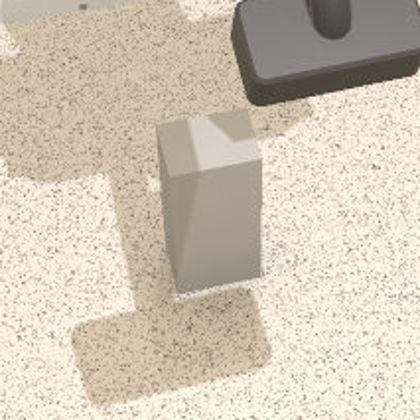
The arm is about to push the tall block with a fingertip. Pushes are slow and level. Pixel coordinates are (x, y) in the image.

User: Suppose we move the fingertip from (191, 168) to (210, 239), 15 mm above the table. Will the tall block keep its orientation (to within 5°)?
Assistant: Yes.
